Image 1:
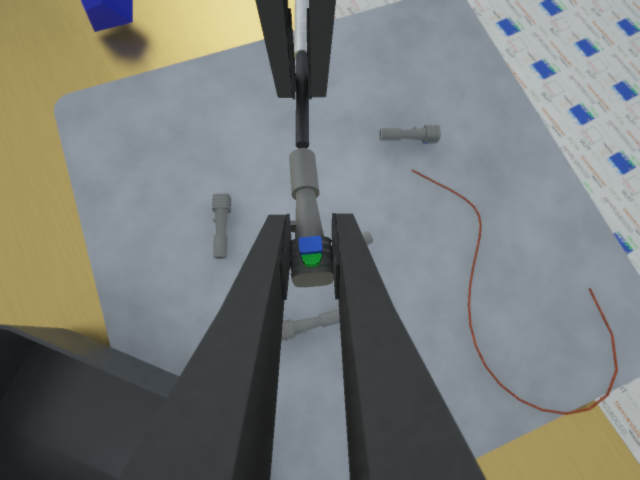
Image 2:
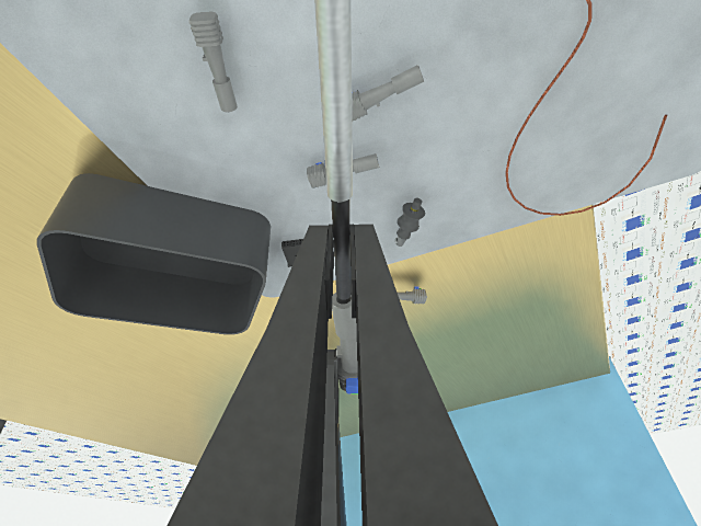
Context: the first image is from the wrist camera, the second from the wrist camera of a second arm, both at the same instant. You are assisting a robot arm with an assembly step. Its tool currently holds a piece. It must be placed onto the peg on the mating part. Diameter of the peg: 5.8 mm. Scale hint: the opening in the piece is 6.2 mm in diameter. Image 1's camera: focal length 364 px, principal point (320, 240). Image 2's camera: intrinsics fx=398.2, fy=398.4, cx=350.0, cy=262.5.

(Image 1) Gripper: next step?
Swing the piece's back end 4° left and 8° to the far side, pivoting on its leading end. Shift the piece 1.4 mm to the near side. Then slide it straight on.
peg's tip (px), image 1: (302, 145)
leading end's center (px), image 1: (302, 156)
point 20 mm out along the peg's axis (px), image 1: (302, 188)
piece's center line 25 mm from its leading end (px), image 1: (306, 207)
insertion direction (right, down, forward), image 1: [-0.01, -0.94, 0.34]
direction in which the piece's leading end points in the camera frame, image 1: [-0.09, -0.88, 0.46]
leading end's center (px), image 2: (343, 298)
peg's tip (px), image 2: (343, 293)
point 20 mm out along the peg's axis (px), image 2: (345, 323)
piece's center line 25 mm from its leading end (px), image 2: (349, 339)
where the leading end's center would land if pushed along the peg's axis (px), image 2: (343, 291)
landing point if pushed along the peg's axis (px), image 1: (302, 147)

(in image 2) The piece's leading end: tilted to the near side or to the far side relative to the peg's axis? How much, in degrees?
far side, 8°

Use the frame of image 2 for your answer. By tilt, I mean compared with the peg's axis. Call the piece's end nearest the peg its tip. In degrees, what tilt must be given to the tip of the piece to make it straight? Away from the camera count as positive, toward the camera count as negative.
-8°

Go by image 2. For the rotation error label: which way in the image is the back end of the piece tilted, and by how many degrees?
Right, 4°

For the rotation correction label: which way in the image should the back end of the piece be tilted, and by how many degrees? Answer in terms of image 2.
Left, 4°
